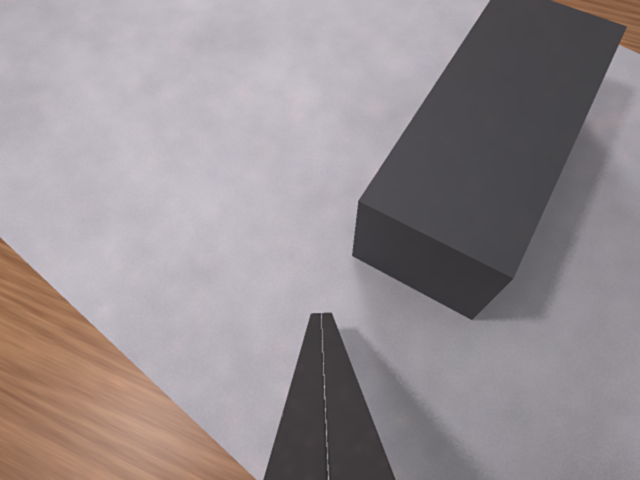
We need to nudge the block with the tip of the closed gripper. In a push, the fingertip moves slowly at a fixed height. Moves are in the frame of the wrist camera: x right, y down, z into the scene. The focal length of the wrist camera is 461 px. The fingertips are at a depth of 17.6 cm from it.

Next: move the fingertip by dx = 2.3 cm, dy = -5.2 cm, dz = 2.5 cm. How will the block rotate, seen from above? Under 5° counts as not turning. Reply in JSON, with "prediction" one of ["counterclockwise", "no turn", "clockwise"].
{"prediction": "clockwise"}
